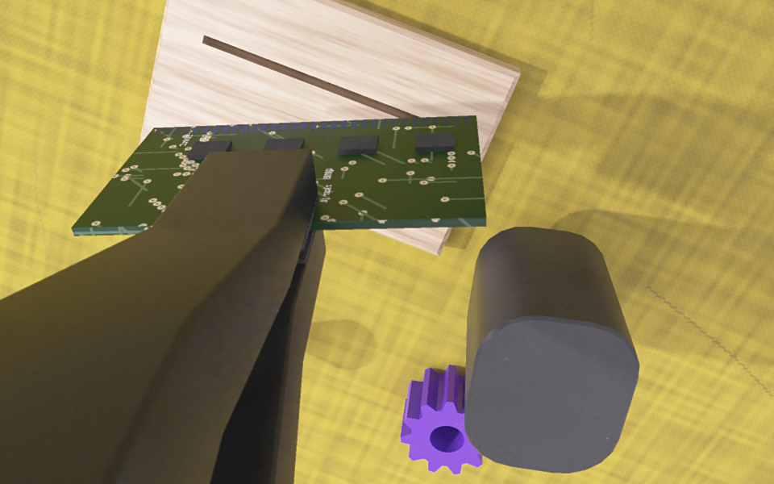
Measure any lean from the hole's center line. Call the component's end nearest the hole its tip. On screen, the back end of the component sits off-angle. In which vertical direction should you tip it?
Up
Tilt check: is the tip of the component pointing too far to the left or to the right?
left
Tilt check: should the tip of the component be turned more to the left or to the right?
right
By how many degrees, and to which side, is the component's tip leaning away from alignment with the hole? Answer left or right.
3 degrees, left
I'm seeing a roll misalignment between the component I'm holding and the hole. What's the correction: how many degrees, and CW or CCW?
23° CW
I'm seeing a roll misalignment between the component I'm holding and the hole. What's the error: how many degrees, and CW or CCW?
23° CCW
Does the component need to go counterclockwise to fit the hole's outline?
No
